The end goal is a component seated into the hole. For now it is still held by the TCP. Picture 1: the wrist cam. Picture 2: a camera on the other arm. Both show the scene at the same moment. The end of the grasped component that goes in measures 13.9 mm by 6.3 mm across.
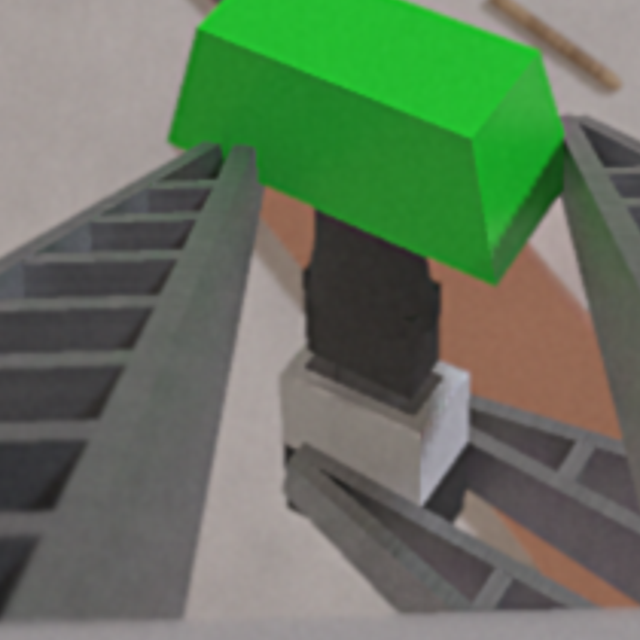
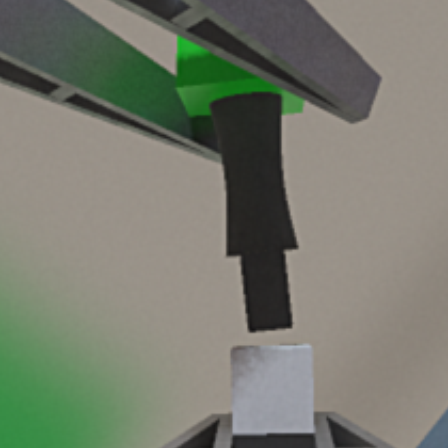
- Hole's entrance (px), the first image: (373, 371)
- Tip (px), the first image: (372, 357)
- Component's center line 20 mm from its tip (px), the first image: (370, 239)
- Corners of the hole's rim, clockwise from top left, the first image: (335, 328), (445, 376), (414, 417), (302, 367)
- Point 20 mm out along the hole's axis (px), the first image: (371, 242)
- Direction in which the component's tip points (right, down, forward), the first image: [0.01, 0.74, 0.67]
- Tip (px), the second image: (270, 328)
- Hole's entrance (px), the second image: (271, 345)
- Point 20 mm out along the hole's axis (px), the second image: (268, 205)
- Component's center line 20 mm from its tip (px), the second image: (255, 188)
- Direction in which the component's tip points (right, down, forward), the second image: [0.11, 0.99, 0.06]
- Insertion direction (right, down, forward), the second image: [0.02, 1.00, 0.02]
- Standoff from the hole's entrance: 2.4 mm
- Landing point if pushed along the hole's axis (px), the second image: (270, 345)
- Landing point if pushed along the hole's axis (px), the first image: (373, 372)

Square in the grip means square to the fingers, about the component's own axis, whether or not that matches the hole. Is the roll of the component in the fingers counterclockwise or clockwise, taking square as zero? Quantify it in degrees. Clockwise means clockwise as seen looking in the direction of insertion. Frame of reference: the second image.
31.2 degrees clockwise

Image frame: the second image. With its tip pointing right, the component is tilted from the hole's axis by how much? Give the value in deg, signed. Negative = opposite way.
4.9

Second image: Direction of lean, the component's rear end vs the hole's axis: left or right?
Left

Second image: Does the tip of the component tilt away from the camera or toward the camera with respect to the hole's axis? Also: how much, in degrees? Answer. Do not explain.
2.9 degrees away

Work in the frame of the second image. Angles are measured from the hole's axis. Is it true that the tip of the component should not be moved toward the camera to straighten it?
No
